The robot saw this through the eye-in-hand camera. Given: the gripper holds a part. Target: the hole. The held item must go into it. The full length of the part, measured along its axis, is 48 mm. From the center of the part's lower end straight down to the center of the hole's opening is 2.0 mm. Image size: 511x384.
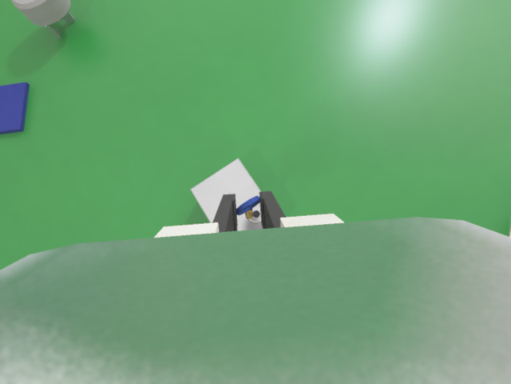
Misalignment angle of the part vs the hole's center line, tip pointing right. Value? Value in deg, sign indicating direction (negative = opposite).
-7
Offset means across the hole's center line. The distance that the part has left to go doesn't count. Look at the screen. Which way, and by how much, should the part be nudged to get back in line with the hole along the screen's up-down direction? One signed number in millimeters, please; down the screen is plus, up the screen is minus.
-1.7 mm
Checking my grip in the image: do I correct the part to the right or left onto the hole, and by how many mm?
Right, 4.6 mm
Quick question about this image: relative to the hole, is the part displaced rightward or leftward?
It's displaced leftward.
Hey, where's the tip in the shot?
(249, 216)
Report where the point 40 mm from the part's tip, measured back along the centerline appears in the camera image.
(248, 205)
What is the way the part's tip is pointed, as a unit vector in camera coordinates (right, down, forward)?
[-0.01, 0.22, 0.98]
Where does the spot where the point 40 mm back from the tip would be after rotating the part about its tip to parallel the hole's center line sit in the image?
(239, 203)
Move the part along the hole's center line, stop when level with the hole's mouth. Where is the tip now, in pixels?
(249, 216)
